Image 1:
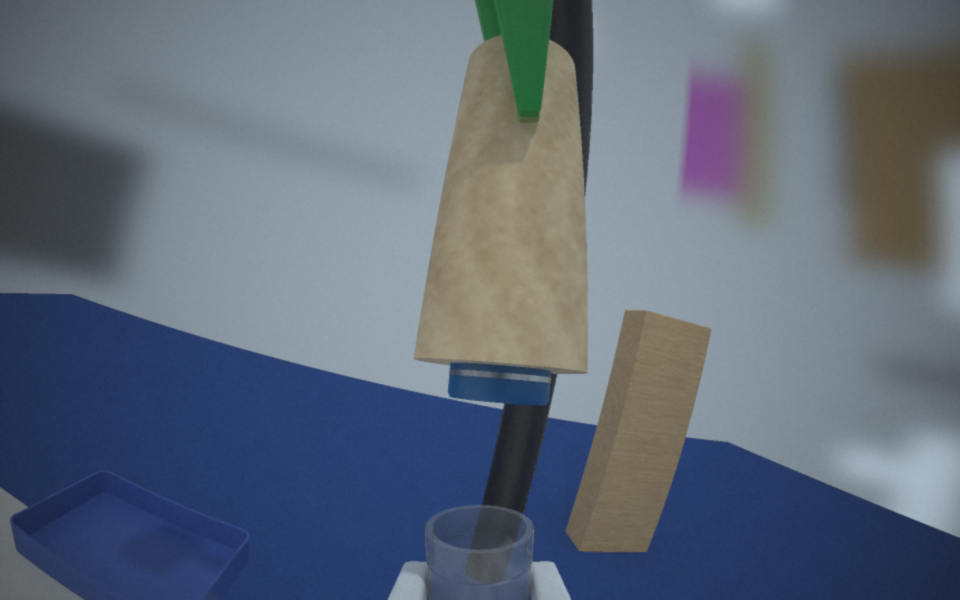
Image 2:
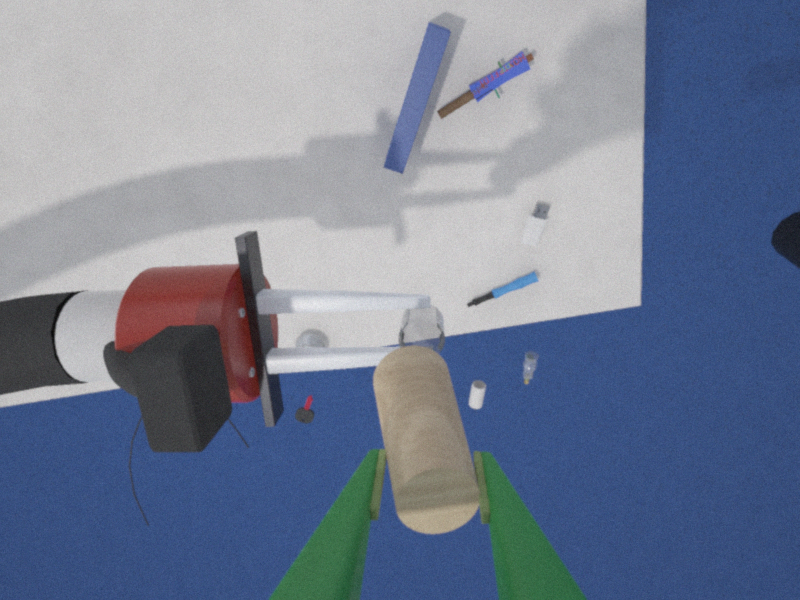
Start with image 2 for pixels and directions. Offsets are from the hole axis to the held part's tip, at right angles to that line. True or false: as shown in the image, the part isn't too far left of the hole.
False
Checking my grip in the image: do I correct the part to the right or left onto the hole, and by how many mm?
Right, 4.6 mm
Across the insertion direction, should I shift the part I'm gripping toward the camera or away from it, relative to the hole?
I should shift it toward the camera.
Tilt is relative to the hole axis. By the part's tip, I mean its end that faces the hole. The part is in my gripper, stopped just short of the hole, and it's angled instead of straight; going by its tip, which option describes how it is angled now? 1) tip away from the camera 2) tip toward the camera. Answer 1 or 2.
2
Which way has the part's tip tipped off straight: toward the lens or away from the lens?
Toward the lens, by 4°.
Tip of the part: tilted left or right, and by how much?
Left by 9°
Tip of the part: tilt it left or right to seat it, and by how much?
Right by 9°
